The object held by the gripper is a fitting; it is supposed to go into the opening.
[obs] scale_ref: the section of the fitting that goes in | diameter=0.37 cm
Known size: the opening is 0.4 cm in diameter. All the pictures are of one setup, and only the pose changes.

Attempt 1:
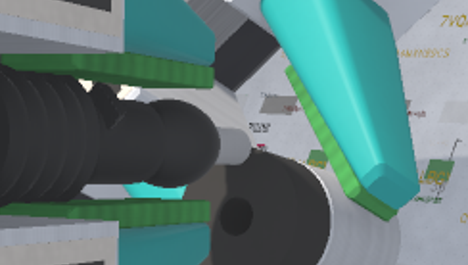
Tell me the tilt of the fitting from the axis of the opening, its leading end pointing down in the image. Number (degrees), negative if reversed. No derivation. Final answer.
-8
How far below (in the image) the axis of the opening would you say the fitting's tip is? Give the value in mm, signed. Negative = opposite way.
-7
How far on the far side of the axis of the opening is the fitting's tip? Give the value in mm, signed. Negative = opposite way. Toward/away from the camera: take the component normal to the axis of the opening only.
2
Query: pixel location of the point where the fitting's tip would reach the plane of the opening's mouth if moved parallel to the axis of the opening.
(238, 147)

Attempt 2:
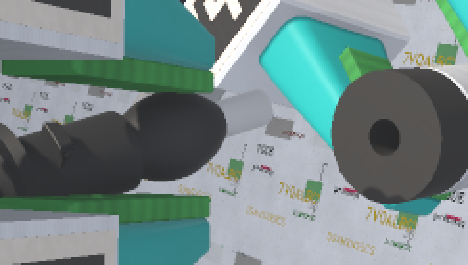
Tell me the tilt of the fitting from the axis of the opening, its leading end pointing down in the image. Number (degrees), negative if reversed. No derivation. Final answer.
-9
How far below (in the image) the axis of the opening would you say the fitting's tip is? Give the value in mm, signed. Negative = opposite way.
-5
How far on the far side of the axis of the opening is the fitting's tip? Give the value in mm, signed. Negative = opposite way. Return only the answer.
4
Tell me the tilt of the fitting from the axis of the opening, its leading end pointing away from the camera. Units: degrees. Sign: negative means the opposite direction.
-14
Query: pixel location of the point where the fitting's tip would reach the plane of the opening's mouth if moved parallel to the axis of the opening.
(350, 98)

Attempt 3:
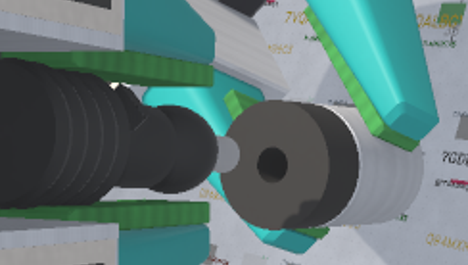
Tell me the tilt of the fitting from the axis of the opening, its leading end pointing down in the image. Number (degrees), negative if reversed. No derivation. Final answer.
2
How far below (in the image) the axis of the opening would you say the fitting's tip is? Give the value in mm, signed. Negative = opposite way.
-1
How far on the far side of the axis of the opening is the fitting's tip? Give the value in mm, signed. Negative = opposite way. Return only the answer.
-1
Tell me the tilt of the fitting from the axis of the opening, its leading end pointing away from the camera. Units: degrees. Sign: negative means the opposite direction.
8
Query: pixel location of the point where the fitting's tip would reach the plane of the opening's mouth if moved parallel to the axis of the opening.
(279, 156)

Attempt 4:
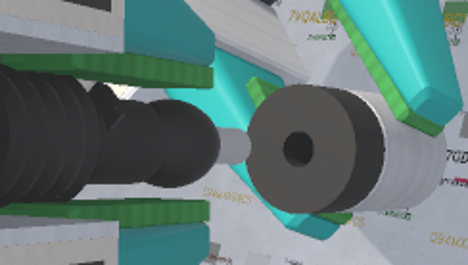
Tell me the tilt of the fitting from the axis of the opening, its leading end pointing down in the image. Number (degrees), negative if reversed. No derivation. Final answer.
0
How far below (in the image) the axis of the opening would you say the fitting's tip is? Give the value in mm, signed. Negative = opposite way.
0
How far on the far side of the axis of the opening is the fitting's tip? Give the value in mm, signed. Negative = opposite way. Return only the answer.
0
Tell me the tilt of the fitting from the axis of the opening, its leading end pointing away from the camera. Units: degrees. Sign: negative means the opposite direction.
0
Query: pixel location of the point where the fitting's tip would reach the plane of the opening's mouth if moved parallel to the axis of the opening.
(298, 149)

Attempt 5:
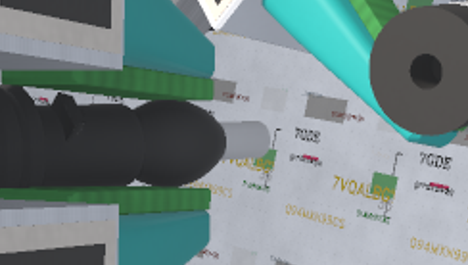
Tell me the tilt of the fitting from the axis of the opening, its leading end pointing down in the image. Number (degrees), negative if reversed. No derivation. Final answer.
9
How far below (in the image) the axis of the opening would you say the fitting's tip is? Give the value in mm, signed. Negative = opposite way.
3
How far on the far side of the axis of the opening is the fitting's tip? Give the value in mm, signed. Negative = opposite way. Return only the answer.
9
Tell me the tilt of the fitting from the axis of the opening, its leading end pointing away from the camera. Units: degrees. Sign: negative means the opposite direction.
-15
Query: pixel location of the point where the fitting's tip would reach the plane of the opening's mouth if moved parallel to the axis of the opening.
(361, 113)

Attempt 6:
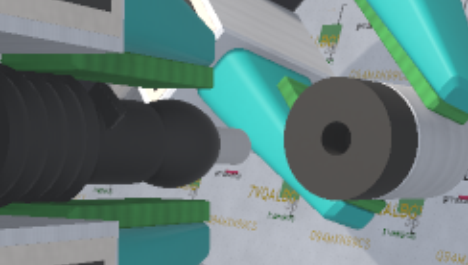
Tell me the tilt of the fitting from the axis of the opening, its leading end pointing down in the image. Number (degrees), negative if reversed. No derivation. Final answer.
0
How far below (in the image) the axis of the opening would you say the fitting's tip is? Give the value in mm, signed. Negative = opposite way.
1
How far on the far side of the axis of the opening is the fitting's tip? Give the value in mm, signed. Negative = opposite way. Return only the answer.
0
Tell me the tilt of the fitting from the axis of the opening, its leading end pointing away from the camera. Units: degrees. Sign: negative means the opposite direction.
0
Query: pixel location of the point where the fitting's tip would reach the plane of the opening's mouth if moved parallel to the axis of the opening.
(334, 150)

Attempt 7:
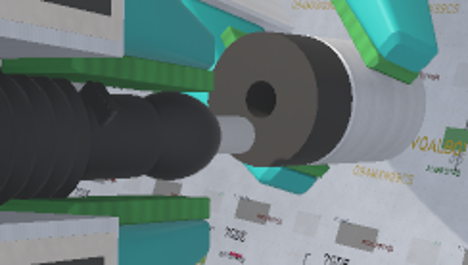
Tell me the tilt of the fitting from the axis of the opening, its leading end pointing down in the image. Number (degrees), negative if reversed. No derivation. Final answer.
0
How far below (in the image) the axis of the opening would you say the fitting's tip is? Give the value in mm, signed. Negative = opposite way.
4
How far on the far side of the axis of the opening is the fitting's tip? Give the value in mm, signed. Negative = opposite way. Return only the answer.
-2
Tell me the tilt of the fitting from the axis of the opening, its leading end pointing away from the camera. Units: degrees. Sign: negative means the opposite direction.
0
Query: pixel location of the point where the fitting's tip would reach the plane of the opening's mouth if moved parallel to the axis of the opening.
(272, 134)

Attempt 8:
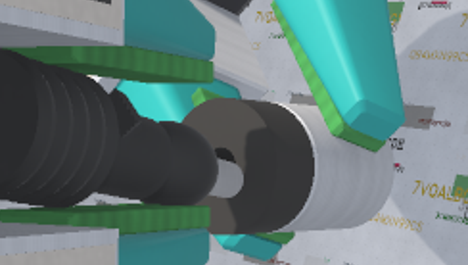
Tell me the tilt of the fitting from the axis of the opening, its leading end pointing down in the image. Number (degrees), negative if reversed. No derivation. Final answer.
7
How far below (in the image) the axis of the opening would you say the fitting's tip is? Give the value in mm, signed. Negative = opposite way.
1
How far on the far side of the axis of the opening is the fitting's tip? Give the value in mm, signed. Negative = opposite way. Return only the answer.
-2
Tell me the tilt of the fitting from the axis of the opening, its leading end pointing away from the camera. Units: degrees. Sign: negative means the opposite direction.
8
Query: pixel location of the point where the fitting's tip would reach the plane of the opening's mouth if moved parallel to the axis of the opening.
(237, 180)
